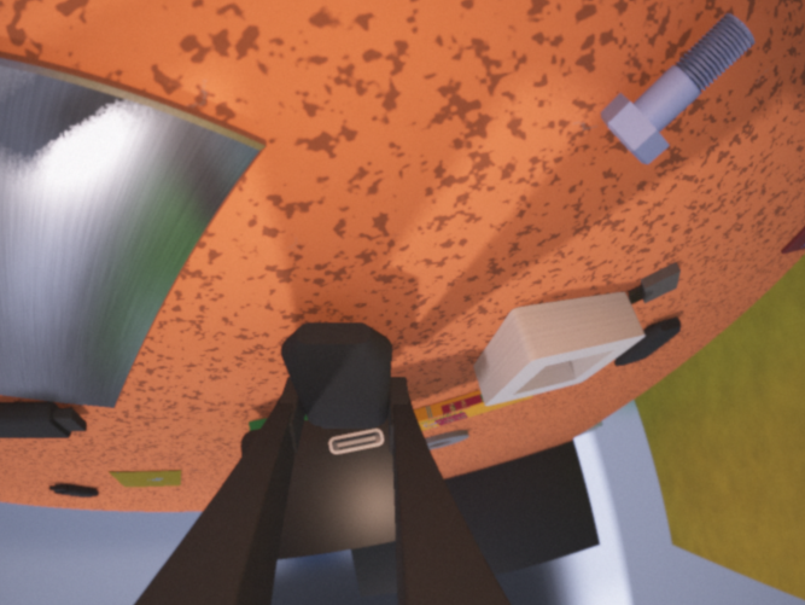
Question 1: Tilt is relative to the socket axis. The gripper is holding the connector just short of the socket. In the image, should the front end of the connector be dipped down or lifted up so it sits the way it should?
up
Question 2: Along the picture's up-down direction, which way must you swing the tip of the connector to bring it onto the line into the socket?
Upward
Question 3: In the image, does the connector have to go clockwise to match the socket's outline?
No.
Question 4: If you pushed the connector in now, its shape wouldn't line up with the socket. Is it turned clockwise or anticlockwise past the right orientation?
It's turned clockwise past it.
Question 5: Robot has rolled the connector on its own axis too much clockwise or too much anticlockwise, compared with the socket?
clockwise
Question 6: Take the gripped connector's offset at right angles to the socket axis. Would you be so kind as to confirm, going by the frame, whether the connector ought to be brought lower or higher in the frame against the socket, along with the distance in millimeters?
Lower, 2.4 mm
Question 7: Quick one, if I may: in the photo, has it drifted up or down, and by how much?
Up, 2.4 mm
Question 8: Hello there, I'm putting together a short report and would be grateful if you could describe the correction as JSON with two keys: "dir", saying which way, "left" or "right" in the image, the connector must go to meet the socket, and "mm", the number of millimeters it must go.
{"dir": "right", "mm": 0.9}
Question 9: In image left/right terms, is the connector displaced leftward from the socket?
Yes
